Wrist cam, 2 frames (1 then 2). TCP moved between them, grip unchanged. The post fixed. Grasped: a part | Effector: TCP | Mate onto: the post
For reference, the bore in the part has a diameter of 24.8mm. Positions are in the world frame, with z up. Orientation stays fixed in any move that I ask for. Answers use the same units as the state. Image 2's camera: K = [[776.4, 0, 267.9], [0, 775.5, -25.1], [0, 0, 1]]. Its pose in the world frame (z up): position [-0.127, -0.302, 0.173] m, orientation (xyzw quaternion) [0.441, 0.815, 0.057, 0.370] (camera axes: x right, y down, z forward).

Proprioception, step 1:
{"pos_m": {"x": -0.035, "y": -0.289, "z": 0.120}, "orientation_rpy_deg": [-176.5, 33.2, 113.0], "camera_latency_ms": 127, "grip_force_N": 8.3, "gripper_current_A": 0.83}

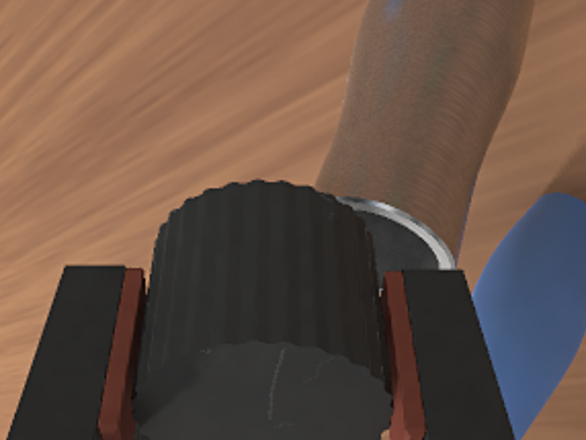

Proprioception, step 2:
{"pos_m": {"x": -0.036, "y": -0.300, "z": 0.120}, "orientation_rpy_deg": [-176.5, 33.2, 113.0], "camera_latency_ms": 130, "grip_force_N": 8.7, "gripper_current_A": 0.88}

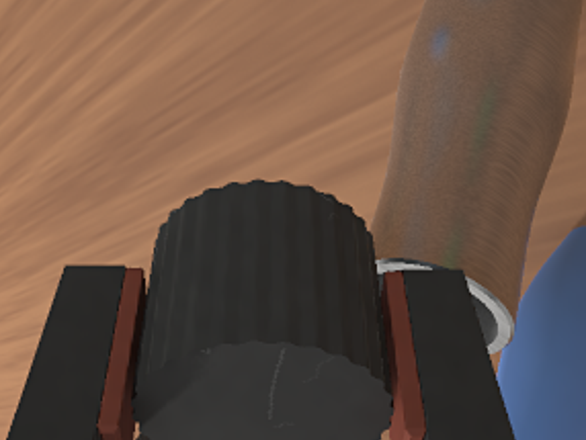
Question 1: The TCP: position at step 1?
{"x": -0.035, "y": -0.289, "z": 0.120}

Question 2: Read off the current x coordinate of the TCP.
-0.036 m
